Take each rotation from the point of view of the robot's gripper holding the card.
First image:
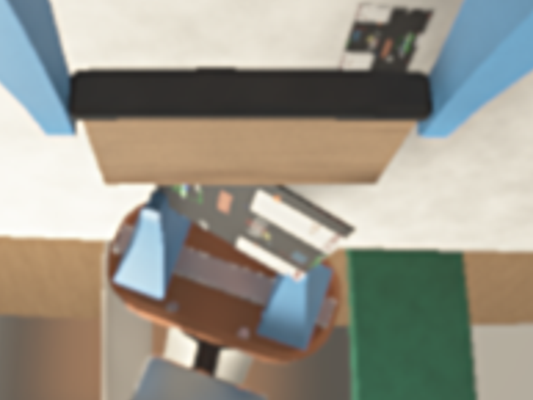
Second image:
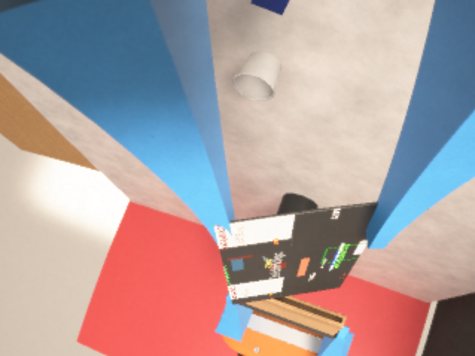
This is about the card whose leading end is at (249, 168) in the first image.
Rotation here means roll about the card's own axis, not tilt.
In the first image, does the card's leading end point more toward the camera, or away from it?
toward

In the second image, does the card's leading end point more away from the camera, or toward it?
away

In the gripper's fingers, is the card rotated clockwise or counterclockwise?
counterclockwise
